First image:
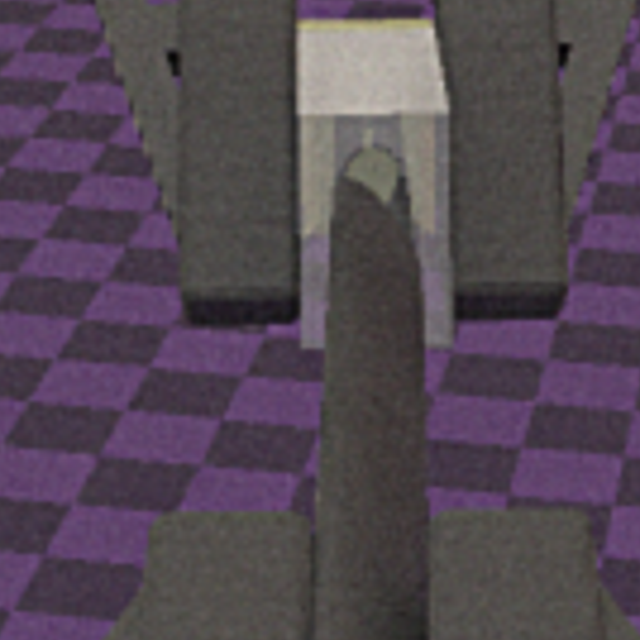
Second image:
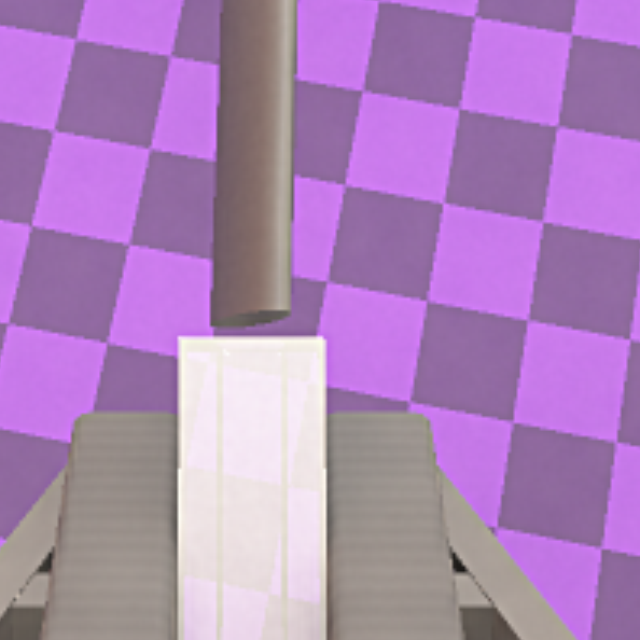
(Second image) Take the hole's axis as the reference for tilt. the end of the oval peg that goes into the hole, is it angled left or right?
left
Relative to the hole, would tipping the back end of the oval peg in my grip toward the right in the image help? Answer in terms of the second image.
No
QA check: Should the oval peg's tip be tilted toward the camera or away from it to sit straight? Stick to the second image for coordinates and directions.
The tip should be tilted 5.6° away from the camera.
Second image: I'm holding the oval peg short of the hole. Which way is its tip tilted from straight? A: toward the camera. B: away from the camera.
A
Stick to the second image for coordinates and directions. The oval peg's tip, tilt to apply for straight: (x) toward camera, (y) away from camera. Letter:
y
